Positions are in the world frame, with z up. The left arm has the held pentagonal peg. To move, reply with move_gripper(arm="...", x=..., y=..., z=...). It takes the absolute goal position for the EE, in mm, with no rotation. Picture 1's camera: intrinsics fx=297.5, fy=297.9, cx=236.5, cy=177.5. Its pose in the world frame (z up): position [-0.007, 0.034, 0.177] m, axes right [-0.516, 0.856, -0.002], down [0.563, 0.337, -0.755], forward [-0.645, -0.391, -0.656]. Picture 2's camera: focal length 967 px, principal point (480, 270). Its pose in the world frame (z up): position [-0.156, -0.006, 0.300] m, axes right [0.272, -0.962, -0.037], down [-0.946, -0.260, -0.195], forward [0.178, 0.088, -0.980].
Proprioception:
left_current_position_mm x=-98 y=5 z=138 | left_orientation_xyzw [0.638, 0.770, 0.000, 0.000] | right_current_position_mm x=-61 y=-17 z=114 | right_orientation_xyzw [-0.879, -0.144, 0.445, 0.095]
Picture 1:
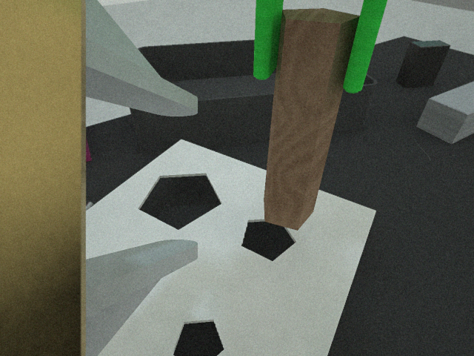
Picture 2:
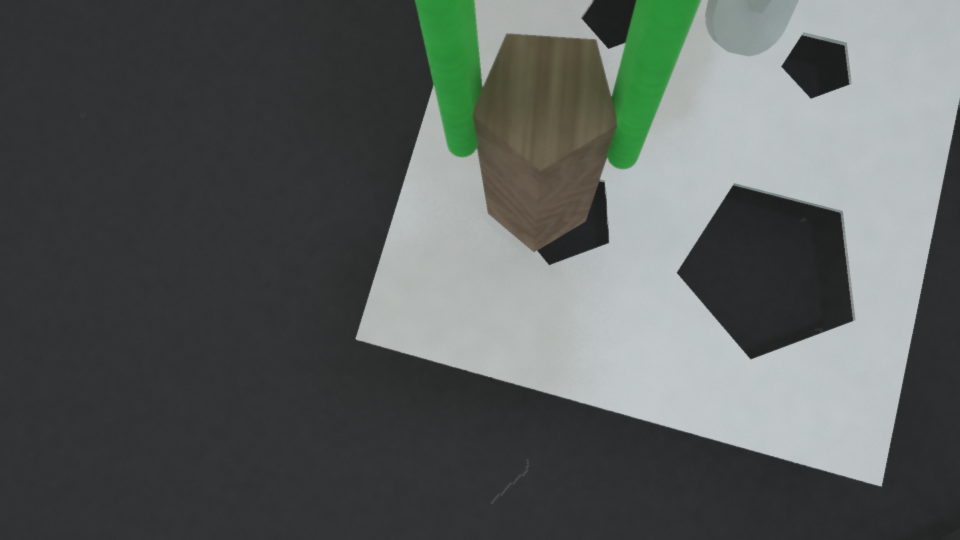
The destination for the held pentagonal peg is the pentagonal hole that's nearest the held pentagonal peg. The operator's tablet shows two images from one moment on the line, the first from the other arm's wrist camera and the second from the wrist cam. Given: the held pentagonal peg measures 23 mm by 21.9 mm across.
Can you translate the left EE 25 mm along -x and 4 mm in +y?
move_gripper(arm="left", x=-123, y=9, z=138)
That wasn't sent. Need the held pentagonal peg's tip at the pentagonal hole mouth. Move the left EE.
move_gripper(arm="left", x=-94, y=-1, z=120)
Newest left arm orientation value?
[0.638, 0.770, 0.000, 0.000]
